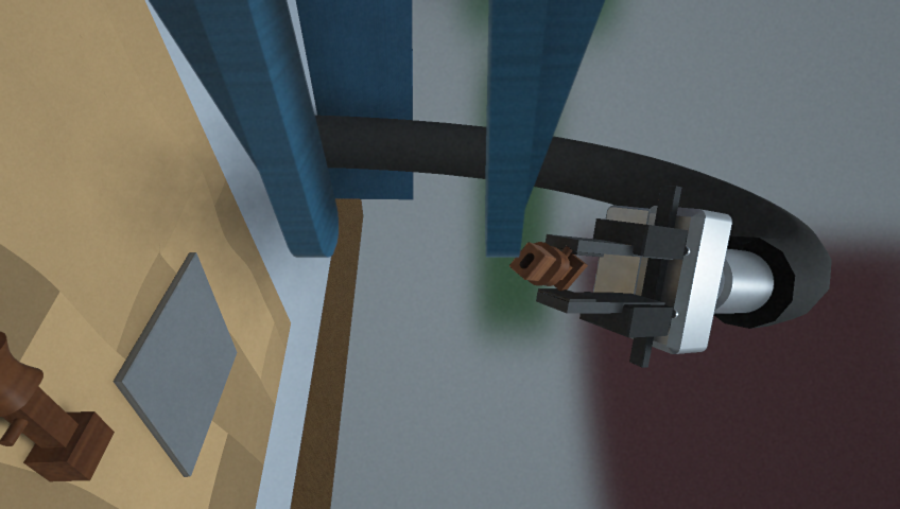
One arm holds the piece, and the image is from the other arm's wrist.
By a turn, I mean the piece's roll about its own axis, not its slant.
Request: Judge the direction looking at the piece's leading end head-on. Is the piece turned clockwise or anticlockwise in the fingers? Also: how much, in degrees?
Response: 29° clockwise

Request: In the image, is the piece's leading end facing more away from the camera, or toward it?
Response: toward

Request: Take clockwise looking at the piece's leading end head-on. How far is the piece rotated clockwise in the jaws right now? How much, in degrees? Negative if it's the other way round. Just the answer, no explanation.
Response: 29

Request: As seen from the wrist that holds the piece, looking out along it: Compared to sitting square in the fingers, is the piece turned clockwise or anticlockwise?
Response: anticlockwise

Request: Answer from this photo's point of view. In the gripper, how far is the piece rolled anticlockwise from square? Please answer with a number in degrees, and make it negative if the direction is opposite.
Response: -29
